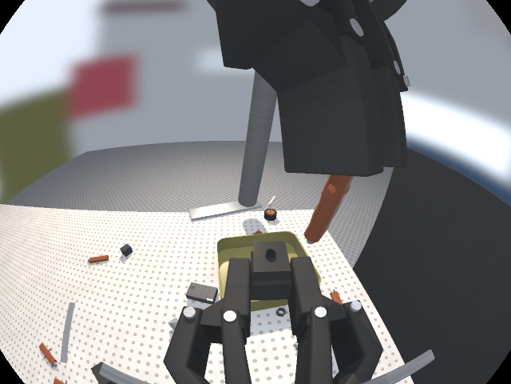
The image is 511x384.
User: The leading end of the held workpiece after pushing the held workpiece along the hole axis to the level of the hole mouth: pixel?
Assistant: x=306, y=261
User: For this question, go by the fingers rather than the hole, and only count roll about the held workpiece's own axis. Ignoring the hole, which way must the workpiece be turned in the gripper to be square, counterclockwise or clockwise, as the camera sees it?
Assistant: It must be turned clockwise in the gripper.
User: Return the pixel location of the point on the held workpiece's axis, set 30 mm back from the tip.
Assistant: x=340, y=179
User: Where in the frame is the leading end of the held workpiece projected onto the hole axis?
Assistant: x=272, y=232
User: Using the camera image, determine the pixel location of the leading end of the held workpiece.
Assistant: x=312, y=238
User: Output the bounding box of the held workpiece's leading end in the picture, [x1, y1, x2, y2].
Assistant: [306, 233, 317, 244]
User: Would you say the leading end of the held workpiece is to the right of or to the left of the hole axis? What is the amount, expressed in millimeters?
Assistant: right, 17.2 mm
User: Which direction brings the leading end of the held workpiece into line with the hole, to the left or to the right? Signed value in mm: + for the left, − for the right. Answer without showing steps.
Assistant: +17.2
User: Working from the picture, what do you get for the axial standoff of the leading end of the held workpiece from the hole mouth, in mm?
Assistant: 14.1 mm
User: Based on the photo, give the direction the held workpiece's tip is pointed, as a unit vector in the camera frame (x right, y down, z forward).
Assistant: [-0.12, 0.78, 0.61]
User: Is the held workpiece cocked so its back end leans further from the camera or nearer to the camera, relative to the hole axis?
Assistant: nearer
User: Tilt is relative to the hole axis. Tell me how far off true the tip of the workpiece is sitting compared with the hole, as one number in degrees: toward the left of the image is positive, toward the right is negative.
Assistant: 9°
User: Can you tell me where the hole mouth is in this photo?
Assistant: x=270, y=255
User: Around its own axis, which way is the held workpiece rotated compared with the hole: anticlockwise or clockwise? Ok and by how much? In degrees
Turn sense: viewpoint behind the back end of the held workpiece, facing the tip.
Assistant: clockwise, 42 degrees
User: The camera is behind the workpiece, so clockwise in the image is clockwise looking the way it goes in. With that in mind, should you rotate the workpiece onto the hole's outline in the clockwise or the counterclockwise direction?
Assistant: Rotate it in the counterclockwise direction.
